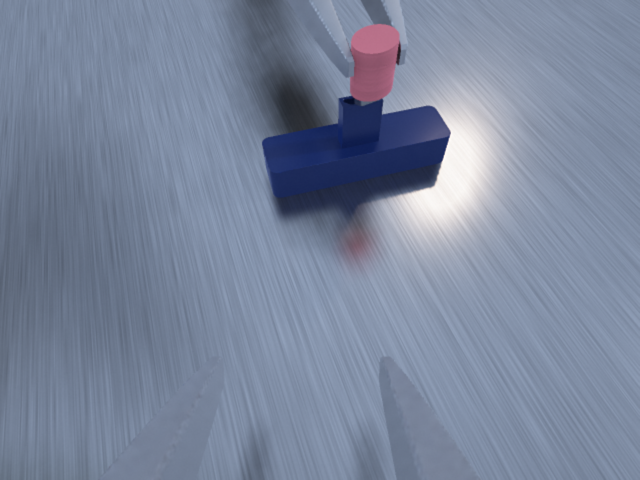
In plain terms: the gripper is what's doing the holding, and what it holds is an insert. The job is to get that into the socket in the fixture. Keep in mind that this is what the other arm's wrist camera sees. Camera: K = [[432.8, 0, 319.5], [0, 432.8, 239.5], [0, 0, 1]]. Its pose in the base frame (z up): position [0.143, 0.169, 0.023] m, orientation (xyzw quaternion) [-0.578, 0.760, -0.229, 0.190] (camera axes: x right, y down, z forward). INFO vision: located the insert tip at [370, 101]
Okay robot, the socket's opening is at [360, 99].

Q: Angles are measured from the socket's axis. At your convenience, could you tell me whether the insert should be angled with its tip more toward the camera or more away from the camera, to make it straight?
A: Toward
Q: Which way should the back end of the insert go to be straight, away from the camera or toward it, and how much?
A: Away from the camera, 9 degrees.
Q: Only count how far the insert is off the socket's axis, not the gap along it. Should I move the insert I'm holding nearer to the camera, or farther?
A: I should move it farther.
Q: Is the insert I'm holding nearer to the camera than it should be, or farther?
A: It's nearer than it should be.
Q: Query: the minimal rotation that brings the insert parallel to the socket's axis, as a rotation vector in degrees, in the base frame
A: [3, 9, 0]
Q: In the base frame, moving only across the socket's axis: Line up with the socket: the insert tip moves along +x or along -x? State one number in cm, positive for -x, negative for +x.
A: -0.44
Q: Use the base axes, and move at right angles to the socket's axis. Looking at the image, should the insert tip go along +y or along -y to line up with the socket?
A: +y
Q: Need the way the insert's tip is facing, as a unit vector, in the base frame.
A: [0.15, -0.06, -0.99]
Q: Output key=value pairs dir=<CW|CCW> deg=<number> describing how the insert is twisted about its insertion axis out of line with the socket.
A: dir=CCW deg=7
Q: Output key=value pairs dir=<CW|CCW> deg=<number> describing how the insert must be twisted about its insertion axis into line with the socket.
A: dir=CW deg=7
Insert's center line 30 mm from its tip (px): [374, 54]
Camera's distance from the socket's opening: 24.1 cm
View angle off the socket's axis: 53°
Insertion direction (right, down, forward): [0.02, 0.57, 0.82]
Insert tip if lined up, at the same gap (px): [361, 97]
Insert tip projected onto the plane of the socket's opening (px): [369, 103]
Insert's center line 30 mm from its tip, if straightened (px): [374, 47]
